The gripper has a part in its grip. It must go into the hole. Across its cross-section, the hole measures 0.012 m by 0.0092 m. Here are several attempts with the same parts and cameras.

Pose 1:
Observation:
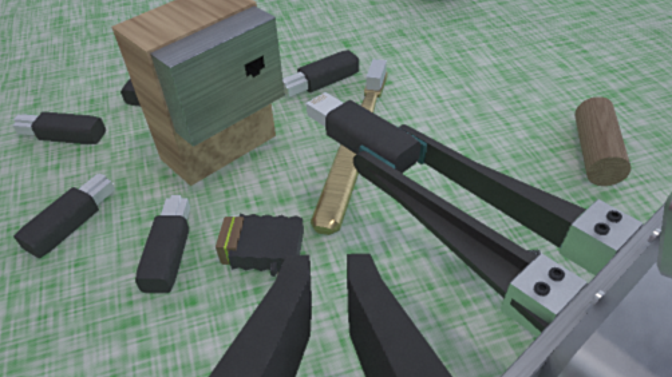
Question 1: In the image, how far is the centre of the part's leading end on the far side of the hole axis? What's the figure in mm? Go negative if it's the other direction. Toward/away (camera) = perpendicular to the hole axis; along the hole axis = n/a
0.1
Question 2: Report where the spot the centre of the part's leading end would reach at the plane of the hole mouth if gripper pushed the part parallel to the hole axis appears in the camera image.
x=255, y=66
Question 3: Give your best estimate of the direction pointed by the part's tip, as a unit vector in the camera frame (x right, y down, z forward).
[-0.67, -0.54, 0.51]

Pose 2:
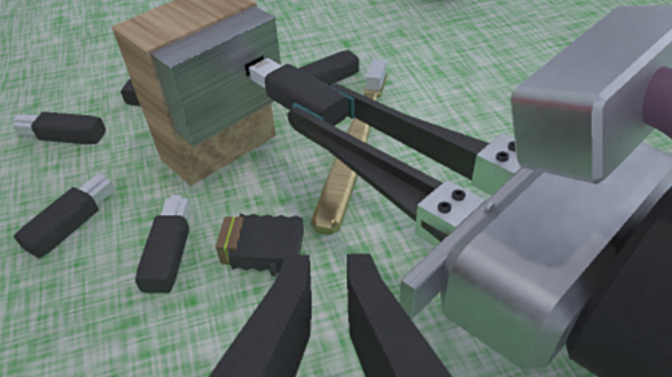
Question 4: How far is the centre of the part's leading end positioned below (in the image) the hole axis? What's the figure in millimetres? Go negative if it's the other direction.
-0.1
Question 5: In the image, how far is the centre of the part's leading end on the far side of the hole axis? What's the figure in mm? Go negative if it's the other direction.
0.1
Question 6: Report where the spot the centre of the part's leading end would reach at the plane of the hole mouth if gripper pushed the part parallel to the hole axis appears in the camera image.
x=255, y=66
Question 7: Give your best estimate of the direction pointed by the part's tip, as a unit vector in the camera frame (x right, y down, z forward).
[-0.66, -0.53, 0.52]
